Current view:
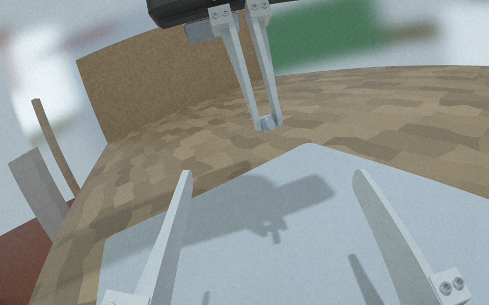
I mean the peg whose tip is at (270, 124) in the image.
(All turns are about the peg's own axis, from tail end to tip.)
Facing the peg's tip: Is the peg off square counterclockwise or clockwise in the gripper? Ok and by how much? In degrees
Counterclockwise, 7°
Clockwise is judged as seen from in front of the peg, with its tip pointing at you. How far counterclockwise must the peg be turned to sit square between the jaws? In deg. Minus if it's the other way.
-7
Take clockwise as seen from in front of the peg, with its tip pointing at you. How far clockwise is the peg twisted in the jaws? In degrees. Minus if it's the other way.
-7
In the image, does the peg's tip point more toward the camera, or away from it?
Toward
